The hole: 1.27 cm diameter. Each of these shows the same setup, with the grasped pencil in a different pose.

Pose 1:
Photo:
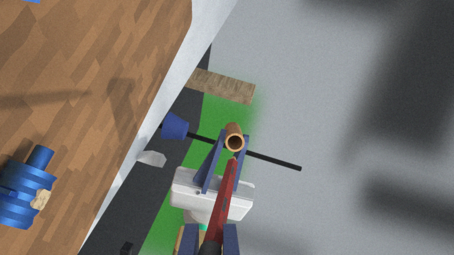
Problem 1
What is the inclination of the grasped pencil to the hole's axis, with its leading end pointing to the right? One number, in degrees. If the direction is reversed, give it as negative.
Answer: 6.5

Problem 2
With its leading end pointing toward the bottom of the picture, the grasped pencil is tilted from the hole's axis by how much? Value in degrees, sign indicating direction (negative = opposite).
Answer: 0.7

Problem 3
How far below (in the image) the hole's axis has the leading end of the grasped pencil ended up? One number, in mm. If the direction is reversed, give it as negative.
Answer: 4

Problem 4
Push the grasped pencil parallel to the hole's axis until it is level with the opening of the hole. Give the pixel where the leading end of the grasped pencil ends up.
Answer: [232, 146]

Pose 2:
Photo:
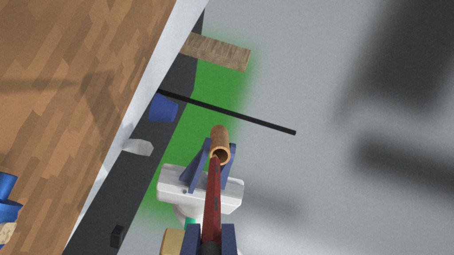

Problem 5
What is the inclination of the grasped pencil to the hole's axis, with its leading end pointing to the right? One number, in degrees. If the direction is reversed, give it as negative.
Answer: 0.7

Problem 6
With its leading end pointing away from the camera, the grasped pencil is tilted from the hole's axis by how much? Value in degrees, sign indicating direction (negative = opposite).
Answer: 7.5

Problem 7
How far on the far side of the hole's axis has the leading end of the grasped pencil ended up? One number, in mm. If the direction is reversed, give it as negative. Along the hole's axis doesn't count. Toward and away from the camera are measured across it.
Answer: -3

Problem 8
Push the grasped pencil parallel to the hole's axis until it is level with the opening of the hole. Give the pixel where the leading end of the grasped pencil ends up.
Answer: [215, 152]

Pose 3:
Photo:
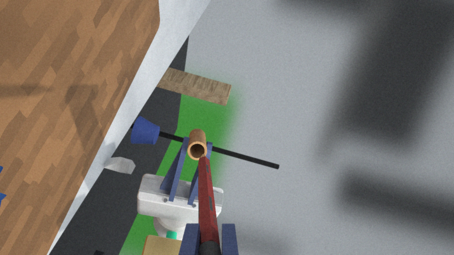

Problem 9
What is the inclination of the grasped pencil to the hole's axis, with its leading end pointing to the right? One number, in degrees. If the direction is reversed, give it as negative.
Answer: 0.0

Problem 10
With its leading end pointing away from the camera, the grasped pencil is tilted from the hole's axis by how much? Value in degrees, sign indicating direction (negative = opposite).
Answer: 0.0

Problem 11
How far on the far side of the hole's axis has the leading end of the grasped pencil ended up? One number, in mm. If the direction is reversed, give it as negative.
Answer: -4

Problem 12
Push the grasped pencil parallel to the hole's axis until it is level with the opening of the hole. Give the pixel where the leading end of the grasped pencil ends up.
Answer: [202, 145]

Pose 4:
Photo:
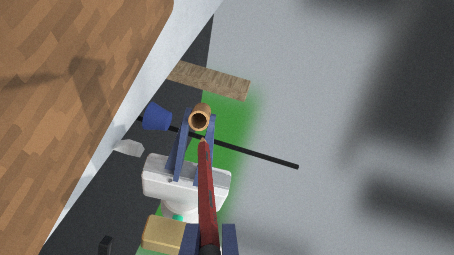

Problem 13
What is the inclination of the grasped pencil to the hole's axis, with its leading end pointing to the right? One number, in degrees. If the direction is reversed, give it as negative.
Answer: -4.1

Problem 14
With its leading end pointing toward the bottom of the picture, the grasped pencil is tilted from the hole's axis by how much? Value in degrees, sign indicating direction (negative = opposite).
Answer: -6.8

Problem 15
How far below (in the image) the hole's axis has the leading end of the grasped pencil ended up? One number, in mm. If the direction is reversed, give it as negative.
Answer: 10

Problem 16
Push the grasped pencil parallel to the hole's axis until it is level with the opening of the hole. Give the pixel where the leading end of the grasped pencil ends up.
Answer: [203, 133]

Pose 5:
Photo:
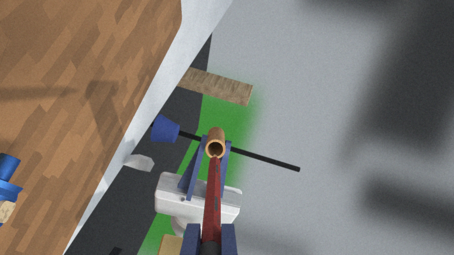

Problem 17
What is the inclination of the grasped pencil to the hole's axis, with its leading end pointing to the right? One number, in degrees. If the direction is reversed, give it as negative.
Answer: 0.0

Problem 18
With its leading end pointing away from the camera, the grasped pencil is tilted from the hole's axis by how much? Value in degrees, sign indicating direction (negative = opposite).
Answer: 0.0

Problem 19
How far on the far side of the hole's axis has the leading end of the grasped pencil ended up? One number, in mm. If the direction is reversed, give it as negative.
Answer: 0

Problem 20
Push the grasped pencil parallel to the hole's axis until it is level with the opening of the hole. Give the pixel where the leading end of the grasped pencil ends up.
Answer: [215, 149]

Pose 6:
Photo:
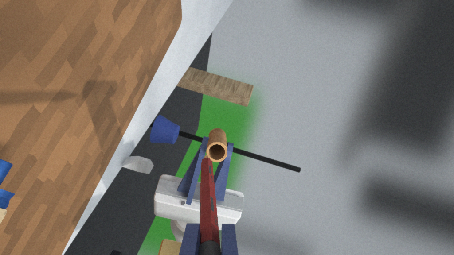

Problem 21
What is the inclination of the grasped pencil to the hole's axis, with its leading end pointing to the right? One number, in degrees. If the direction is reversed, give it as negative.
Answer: -2.9

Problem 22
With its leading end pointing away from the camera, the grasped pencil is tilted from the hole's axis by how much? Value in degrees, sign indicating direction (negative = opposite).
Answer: 0.6

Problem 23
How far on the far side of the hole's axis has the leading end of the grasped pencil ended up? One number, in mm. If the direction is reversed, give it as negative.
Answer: 2

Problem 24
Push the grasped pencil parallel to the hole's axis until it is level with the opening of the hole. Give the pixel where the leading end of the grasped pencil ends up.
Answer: [206, 153]

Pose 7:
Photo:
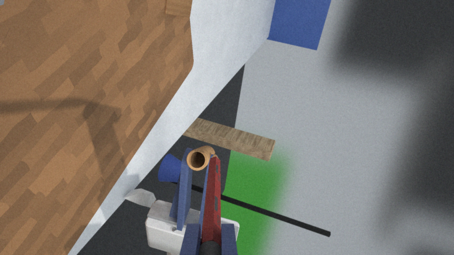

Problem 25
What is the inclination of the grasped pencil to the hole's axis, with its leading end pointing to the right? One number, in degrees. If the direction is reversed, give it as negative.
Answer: -5.3

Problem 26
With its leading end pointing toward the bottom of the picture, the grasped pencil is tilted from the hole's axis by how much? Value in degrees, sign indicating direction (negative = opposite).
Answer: -11.5

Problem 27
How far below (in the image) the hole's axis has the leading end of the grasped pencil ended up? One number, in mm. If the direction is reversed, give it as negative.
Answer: -5

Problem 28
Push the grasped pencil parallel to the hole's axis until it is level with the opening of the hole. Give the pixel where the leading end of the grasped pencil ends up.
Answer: [215, 154]

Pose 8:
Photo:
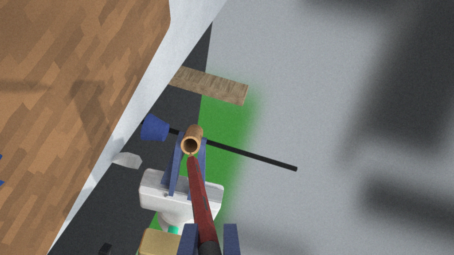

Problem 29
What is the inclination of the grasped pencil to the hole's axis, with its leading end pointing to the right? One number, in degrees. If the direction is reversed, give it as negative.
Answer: -8.0

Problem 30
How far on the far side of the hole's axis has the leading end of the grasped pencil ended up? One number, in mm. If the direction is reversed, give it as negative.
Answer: -2

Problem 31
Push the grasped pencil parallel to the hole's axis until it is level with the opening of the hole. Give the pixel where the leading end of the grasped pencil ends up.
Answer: [193, 143]
